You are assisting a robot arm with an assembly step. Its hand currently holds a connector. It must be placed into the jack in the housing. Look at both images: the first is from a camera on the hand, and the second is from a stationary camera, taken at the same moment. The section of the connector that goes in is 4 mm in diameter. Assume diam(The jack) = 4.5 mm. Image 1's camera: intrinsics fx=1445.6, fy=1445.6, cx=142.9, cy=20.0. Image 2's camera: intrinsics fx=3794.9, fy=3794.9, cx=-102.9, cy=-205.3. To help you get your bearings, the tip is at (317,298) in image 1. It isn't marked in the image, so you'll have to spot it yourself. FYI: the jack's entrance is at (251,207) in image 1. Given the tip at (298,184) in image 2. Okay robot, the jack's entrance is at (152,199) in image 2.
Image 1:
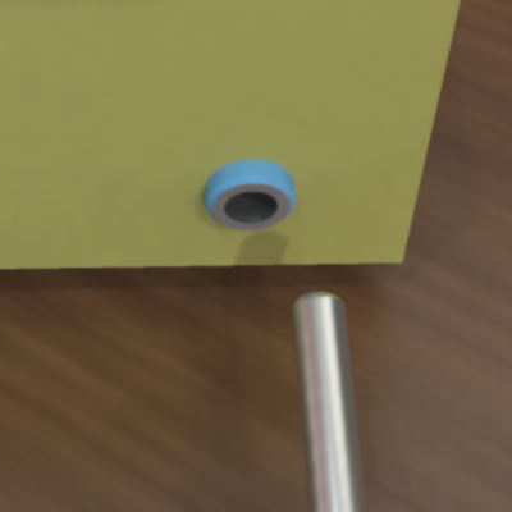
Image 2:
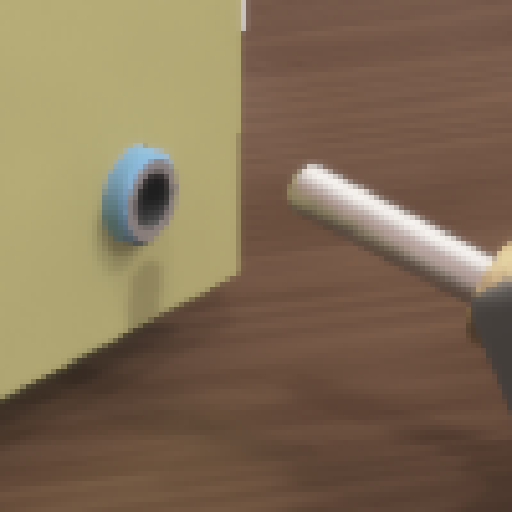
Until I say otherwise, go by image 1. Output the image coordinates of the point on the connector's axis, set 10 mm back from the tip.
(329,430)
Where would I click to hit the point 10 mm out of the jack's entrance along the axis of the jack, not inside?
(259,311)
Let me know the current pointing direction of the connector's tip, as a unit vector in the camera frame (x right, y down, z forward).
[-0.03, -0.86, 0.51]
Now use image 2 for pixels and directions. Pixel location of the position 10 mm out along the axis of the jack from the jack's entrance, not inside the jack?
(260,230)
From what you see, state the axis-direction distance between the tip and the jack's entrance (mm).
10.5
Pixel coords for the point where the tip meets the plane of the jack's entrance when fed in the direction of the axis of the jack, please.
(185,154)
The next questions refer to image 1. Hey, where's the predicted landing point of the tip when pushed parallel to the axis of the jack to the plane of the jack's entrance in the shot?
(304,188)
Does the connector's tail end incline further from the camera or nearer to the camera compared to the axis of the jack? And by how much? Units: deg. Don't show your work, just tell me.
13° further
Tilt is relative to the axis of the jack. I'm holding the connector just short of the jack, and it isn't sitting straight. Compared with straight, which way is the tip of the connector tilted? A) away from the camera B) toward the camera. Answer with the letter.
B
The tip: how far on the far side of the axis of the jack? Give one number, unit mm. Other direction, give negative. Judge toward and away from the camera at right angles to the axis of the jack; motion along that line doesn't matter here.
-1.9
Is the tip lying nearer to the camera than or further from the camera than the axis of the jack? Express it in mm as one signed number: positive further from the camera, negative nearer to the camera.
-1.9
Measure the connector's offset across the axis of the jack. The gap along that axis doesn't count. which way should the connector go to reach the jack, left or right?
left
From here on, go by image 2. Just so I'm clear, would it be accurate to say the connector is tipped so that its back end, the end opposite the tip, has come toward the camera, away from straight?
No
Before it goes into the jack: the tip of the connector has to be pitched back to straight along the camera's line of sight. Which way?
Away from the lens
